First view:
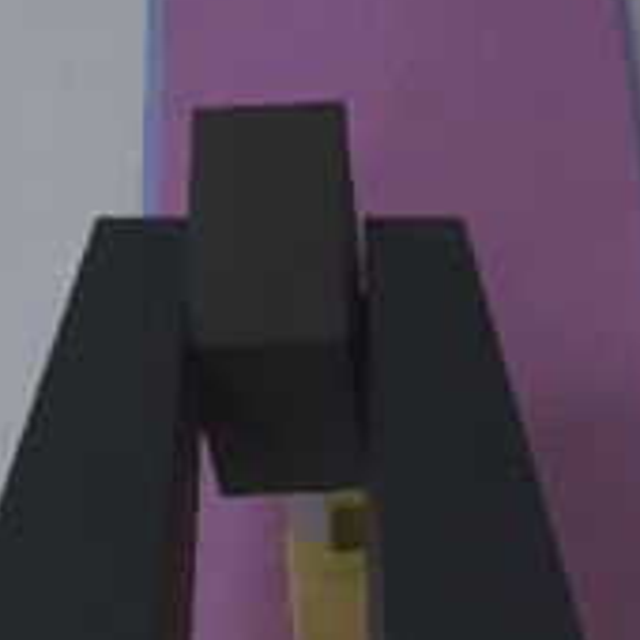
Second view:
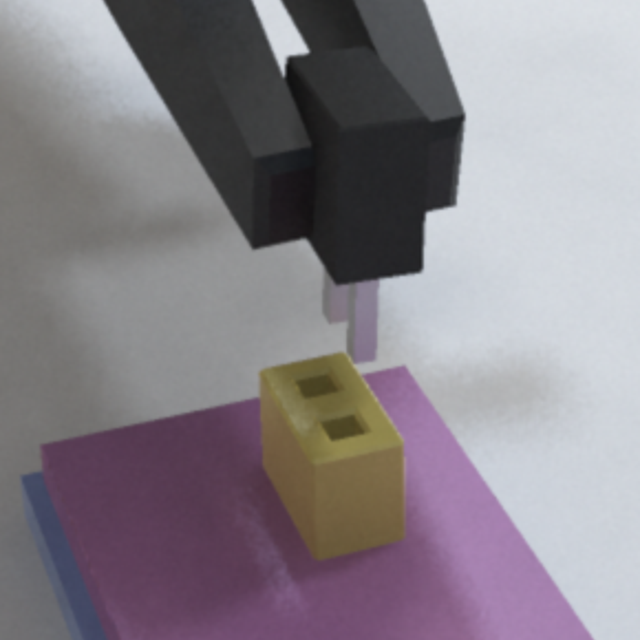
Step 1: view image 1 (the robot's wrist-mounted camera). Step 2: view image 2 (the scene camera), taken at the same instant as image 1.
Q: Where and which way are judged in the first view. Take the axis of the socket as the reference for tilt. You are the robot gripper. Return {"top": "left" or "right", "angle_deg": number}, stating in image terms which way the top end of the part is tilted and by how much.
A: {"top": "left", "angle_deg": 3}
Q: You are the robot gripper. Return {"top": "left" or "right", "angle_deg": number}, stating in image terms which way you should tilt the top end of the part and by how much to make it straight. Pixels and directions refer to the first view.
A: {"top": "right", "angle_deg": 3}
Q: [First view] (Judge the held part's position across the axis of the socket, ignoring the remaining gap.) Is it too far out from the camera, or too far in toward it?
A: Too far in toward the camera, 2.7 mm.
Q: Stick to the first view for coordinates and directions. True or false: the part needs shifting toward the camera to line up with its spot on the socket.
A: False
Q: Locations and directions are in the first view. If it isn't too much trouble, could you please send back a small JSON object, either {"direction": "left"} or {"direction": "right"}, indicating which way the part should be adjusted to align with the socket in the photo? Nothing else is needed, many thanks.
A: {"direction": "right"}
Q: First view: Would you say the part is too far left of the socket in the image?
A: Yes
